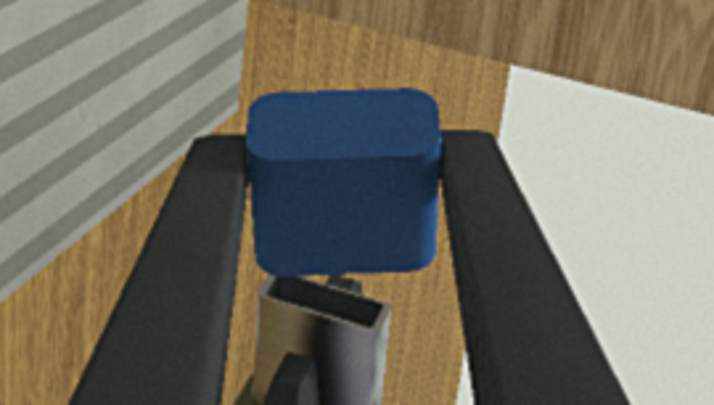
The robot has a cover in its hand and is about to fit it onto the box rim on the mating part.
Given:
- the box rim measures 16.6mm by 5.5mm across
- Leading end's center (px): (345, 240)
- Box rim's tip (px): (324, 299)
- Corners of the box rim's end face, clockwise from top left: (272, 267), (393, 304), (379, 333), (255, 294)
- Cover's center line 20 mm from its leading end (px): (343, 123)
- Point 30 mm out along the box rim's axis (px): (340, 103)
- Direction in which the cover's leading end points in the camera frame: [0.00, 0.81, 0.59]
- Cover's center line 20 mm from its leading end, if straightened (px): (357, 105)
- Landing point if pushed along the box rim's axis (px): (339, 304)
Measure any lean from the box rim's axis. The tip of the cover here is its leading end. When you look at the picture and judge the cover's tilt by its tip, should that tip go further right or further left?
The tip should go further left.
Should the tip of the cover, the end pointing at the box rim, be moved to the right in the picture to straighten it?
No
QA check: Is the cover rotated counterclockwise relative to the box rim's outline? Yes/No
Yes
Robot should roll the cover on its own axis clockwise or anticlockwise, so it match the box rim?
clockwise
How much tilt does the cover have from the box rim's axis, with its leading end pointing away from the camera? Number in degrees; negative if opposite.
9
